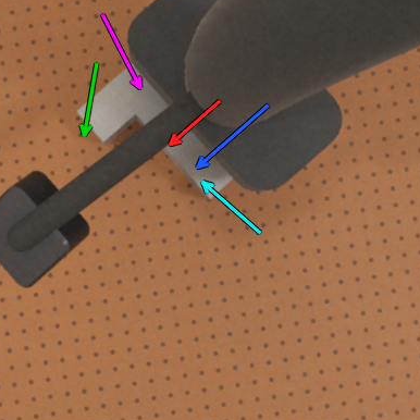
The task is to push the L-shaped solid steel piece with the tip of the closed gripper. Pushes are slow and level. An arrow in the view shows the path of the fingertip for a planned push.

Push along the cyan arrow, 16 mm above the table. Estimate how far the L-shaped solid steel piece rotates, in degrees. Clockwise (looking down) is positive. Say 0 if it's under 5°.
0
